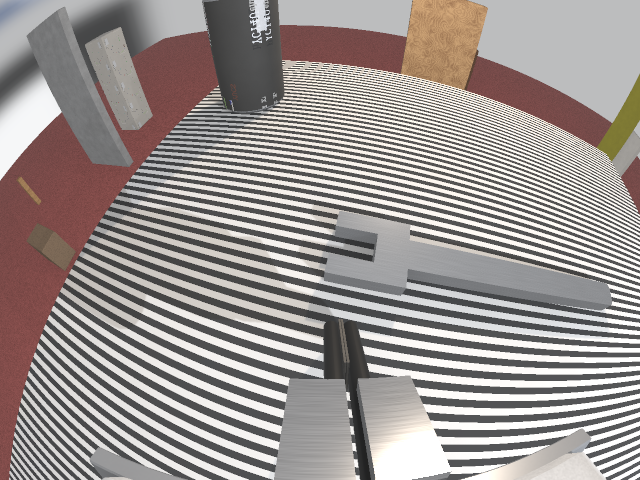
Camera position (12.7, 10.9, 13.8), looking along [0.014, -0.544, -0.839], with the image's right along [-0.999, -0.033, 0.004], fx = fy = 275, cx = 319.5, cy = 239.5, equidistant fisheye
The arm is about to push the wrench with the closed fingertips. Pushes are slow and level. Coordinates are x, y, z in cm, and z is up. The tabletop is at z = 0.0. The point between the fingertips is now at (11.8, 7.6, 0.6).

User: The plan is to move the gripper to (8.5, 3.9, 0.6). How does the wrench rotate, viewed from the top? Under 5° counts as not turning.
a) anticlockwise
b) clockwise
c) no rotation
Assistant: b

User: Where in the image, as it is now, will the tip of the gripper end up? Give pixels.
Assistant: (399, 266)

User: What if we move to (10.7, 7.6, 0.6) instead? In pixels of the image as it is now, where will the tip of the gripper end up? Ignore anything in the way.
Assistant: (362, 331)

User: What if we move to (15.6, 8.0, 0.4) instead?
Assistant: (262, 337)
